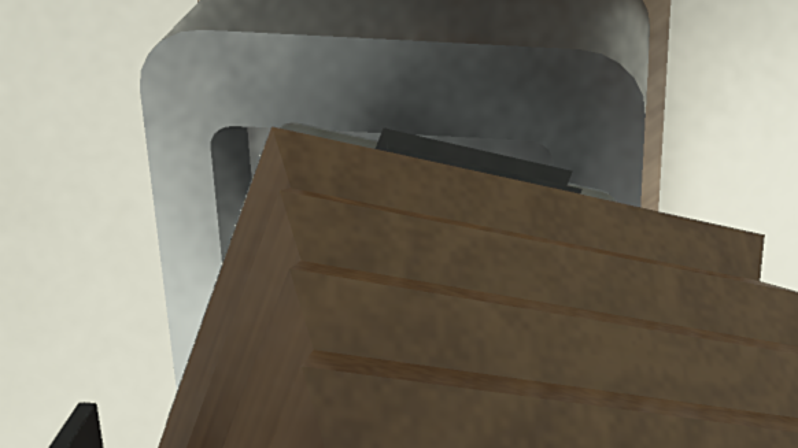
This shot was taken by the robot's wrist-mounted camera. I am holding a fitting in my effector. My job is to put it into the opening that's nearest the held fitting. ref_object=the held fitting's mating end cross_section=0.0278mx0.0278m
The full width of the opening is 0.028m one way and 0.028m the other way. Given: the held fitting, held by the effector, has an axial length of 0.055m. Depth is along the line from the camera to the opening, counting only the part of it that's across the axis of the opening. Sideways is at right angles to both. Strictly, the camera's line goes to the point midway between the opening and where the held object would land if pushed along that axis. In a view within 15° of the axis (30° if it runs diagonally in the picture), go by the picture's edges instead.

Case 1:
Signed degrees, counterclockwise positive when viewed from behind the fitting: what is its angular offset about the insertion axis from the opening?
-21
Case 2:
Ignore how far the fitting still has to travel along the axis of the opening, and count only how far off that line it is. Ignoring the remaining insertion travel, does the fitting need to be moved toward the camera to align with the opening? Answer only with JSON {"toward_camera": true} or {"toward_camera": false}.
{"toward_camera": false}
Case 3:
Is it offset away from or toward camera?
Toward
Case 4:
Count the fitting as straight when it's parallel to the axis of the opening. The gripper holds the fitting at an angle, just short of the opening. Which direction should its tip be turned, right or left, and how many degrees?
Right, 18 degrees
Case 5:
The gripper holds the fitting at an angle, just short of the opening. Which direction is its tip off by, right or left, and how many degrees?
Left, 18 degrees
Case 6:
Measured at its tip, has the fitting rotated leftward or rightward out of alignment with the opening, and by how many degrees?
Leftward, 18°
